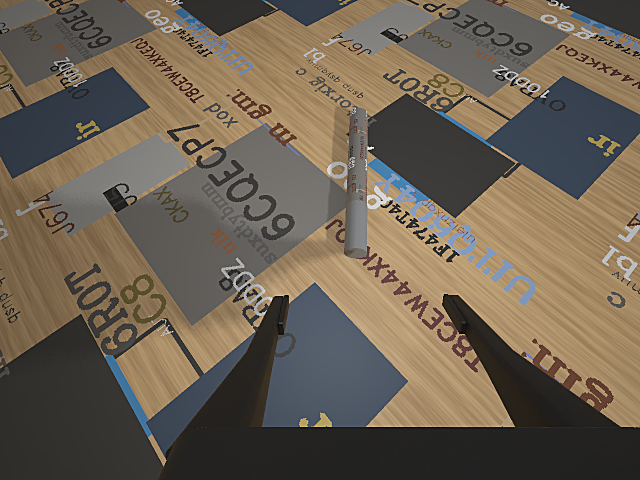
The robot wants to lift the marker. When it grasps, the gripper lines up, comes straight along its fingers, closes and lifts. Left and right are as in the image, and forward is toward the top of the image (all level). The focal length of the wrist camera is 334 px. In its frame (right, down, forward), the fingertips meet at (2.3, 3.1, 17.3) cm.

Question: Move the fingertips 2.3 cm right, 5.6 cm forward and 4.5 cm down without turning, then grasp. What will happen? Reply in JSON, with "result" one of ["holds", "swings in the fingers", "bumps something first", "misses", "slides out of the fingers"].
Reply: {"result": "holds"}

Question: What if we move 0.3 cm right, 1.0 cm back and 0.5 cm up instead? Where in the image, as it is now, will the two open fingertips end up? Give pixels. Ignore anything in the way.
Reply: (294, 315) and (456, 315)

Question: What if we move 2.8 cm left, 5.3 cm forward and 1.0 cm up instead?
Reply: (242, 205) and (381, 203)

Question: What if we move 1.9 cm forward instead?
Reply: (290, 266) and (436, 264)

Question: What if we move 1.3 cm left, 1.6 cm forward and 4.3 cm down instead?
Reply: (277, 297) and (398, 296)

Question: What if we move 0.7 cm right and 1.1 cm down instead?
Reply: (304, 306) and (449, 305)

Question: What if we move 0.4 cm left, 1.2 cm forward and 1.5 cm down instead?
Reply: (285, 288) and (424, 288)

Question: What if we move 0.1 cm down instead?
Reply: (289, 300) and (442, 299)

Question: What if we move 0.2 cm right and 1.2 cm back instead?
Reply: (292, 322) and (451, 321)
